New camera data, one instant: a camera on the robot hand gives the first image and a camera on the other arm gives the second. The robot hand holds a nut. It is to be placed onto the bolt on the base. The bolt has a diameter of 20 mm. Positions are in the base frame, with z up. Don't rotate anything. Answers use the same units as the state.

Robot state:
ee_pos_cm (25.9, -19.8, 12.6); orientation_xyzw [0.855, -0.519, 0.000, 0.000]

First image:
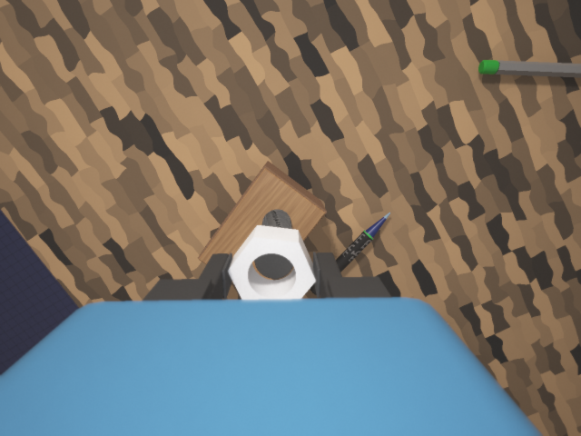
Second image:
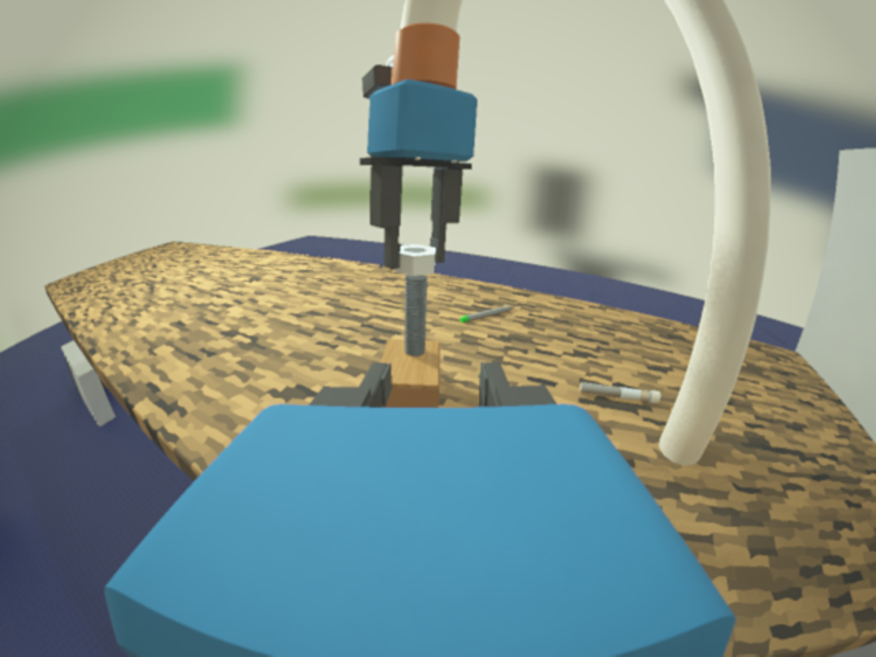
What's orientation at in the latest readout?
[0.855, -0.519, 0.000, 0.000]
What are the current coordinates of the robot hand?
(25.9, -19.8, 12.6)
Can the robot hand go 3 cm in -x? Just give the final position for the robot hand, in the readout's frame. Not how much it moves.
(22.9, -19.8, 12.6)
